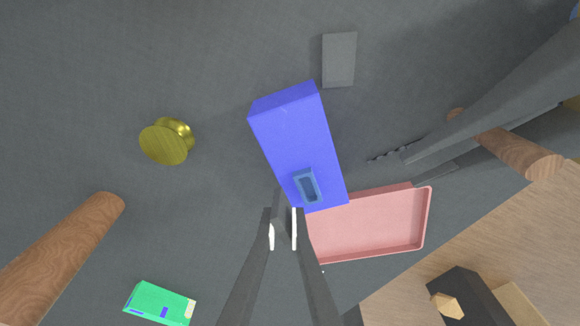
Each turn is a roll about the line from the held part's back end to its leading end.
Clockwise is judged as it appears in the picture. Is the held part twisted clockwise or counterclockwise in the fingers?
counterclockwise

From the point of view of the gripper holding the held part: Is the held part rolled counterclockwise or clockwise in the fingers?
counterclockwise

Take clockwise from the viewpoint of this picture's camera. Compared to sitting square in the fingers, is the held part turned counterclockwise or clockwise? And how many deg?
counterclockwise, 23 deg

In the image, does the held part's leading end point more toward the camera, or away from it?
away
